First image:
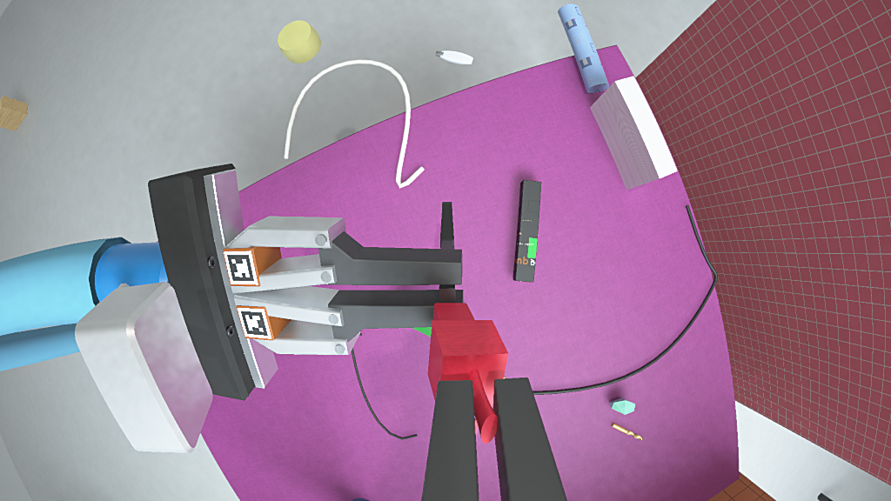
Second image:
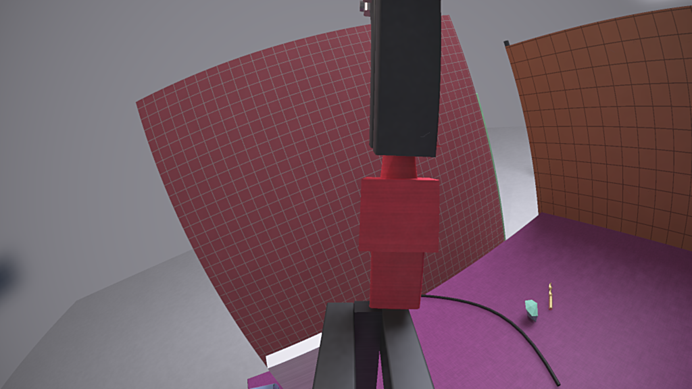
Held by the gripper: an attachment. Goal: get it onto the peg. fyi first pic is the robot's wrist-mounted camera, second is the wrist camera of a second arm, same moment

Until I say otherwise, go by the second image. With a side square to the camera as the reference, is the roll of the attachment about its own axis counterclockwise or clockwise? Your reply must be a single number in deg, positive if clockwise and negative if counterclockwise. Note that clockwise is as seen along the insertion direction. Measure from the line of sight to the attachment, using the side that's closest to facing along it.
-3
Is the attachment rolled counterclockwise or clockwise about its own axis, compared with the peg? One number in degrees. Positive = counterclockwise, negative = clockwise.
-7
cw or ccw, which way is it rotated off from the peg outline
cw
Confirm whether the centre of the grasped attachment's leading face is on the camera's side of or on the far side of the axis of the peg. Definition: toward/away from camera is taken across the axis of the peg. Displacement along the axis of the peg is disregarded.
Far side
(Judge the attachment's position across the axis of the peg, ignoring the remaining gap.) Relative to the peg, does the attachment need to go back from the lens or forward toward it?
Forward toward the lens, 1 mm.
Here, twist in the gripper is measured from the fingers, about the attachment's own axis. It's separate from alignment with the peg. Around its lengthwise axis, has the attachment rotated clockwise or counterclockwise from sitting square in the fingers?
Clockwise
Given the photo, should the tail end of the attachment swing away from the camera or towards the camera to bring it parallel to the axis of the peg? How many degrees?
Towards, 10 degrees
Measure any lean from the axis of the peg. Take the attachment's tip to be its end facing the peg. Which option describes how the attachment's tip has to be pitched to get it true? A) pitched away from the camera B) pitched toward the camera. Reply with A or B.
A
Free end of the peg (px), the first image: [447, 299]
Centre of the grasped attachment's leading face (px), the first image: [449, 320]
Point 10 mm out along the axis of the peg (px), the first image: [447, 311]
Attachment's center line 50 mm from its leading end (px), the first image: [481, 408]
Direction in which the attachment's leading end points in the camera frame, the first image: [-0.17, -0.32, 0.93]
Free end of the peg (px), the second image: [367, 306]
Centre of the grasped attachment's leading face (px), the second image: [394, 300]
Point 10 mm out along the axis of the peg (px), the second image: [368, 280]
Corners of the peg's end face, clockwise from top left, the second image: [354, 300], [380, 300], [382, 311], [354, 312]
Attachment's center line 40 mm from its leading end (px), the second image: [399, 173]
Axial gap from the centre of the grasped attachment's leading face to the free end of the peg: 2 mm
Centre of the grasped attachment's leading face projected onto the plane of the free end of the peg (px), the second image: [393, 304]
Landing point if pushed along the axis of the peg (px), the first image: [449, 318]
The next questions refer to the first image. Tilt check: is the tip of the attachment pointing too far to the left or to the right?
left
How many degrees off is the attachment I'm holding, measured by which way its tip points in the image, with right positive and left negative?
-10°
